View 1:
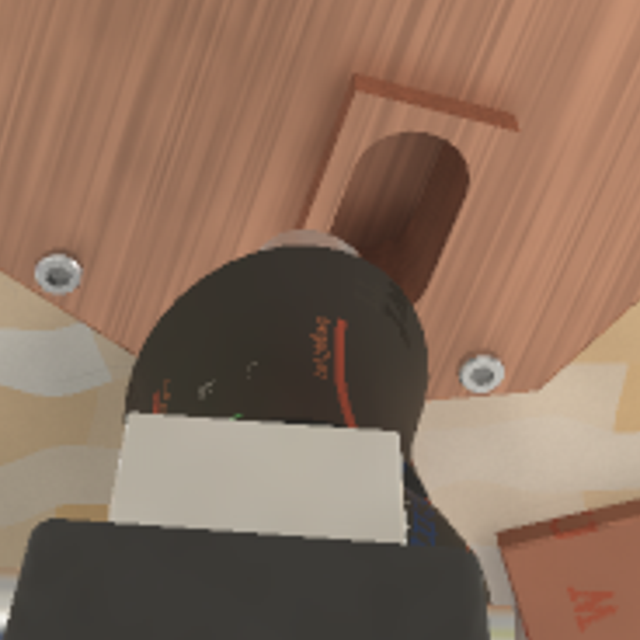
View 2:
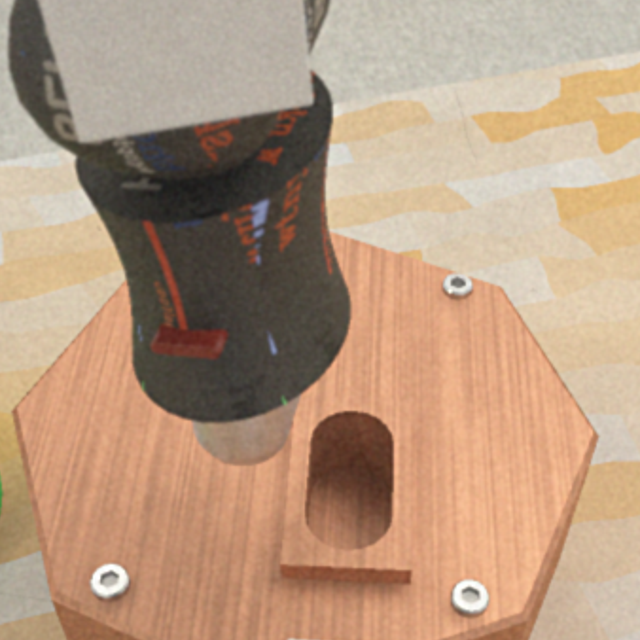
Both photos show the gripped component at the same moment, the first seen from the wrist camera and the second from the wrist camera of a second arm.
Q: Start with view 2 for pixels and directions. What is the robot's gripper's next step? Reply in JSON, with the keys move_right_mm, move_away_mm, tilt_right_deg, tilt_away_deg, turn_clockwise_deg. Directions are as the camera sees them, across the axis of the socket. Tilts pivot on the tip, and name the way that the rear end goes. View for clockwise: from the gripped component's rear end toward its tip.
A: {"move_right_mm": 14.1, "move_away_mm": 1.2, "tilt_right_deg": 5, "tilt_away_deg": -5, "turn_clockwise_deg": -9}
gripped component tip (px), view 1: (279, 318)
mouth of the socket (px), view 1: (391, 228)
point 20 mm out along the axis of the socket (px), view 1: (406, 330)
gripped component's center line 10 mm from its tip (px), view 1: (276, 367)
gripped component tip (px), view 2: (258, 406)
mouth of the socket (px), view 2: (350, 476)
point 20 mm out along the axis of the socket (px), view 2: (353, 398)
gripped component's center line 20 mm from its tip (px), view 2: (238, 302)
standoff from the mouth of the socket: 20 mm
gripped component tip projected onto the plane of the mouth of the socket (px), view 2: (263, 484)
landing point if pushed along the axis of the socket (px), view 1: (274, 216)

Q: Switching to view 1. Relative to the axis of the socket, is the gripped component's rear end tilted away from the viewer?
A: no

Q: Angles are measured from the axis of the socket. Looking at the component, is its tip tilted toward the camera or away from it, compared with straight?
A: away

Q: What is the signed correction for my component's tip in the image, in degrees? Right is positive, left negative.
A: -3°
